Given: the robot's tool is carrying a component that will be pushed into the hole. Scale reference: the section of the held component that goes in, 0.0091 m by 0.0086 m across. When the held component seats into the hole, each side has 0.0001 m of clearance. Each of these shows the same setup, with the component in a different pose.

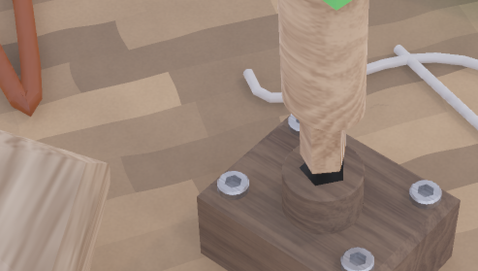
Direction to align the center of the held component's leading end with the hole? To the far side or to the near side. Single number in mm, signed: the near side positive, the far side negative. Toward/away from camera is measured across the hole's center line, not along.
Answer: 0
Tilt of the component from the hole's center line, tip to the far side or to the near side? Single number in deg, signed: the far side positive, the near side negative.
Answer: 3
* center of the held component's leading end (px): [323, 158]
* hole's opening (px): [323, 168]
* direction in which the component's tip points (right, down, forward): [0.00, 0.61, 0.79]
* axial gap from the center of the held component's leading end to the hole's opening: 3 mm

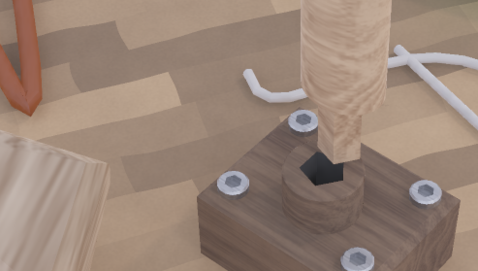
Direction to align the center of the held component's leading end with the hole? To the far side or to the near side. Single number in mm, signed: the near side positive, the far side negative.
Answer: 5
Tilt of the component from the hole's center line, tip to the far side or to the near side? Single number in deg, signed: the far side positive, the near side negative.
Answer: -1
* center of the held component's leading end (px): [341, 149]
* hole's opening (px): [323, 168]
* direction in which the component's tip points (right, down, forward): [-0.01, 0.65, 0.76]
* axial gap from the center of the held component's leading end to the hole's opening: 0 mm

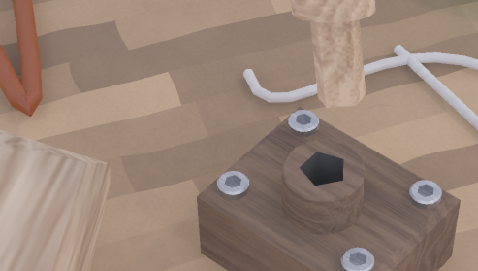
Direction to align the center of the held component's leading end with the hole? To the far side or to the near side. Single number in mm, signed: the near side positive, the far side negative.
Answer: -2
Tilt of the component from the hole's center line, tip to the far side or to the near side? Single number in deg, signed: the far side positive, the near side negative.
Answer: -25
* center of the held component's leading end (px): [341, 100]
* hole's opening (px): [323, 168]
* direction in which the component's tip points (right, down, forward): [0.10, 0.90, 0.42]
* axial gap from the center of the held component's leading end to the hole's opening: 22 mm

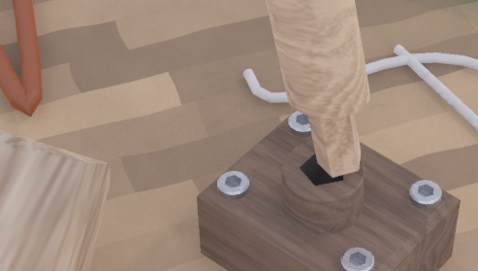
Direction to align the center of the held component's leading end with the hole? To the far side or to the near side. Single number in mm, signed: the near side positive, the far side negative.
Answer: 1
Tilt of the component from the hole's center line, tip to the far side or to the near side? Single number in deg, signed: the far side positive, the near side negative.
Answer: -8
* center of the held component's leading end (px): [341, 163]
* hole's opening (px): [323, 168]
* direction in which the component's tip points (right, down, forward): [0.16, 0.74, 0.66]
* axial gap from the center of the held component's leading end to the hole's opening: 1 mm

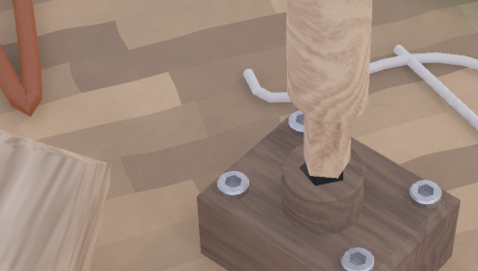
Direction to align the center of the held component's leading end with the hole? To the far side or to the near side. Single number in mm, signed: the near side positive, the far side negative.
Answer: -5
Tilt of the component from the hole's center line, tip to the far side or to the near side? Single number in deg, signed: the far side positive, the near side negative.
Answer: -7
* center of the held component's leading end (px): [326, 164]
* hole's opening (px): [323, 168]
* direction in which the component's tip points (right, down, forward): [-0.01, 0.73, 0.69]
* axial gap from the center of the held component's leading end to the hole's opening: 7 mm

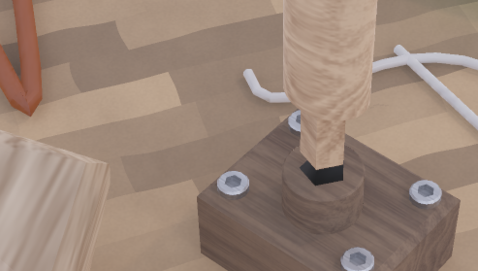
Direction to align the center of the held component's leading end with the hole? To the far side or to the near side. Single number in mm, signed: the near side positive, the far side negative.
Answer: 0
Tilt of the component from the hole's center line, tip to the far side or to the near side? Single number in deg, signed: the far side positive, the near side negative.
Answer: 0
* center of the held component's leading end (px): [324, 154]
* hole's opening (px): [323, 168]
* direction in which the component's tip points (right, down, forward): [-0.03, 0.64, 0.77]
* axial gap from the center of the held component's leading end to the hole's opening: 4 mm

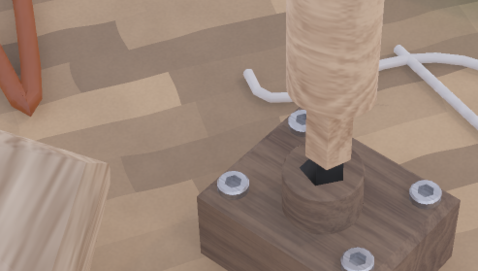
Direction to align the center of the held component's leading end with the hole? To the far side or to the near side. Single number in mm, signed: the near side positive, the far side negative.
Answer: 1
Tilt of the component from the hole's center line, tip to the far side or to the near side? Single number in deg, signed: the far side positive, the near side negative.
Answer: 0
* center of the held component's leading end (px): [328, 153]
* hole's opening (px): [323, 168]
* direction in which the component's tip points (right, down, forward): [-0.03, 0.64, 0.77]
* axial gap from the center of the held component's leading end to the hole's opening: 3 mm

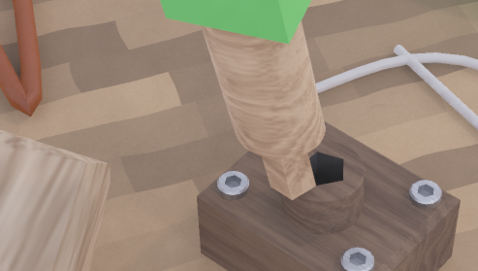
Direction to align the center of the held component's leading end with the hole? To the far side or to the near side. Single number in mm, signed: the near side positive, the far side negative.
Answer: -4
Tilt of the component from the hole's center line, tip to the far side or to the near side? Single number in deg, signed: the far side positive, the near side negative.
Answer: 6
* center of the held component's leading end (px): [294, 181]
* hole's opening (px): [323, 168]
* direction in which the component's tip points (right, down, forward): [0.14, 0.55, 0.82]
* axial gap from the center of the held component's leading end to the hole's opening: 1 mm
